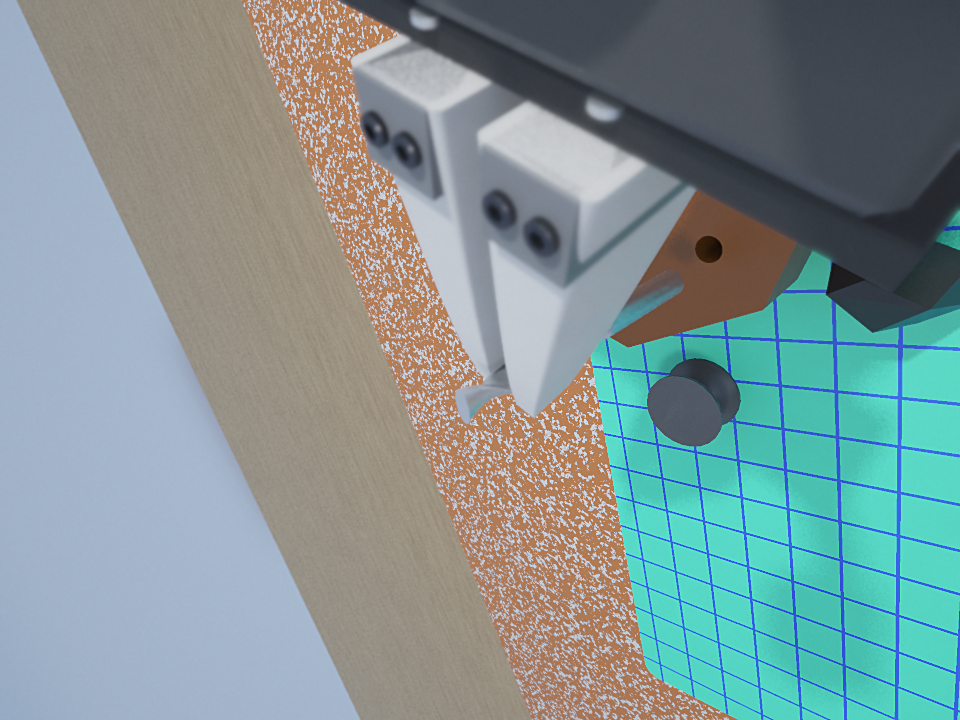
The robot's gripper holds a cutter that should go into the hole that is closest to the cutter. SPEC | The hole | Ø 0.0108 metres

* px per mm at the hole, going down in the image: 2.5
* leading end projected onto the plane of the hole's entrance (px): [701, 263]
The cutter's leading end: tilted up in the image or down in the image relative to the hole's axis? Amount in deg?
1° down
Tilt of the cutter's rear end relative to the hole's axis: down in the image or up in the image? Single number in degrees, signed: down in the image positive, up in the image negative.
-1
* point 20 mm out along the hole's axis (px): [684, 264]
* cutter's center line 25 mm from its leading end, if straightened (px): [638, 303]
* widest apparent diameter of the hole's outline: 28 px
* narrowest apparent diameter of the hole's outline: 27 px
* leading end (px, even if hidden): [672, 281]
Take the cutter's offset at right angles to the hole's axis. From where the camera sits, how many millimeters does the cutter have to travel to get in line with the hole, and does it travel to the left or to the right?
2 mm, to the right
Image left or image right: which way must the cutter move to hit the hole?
Image right
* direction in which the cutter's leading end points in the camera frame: [0.69, -0.37, 0.62]
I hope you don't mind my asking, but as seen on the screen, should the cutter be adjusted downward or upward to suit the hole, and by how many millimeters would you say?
Upward, 6 mm
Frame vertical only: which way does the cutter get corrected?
Toward the top
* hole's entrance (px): [708, 249]
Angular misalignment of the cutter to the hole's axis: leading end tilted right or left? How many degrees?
1° right
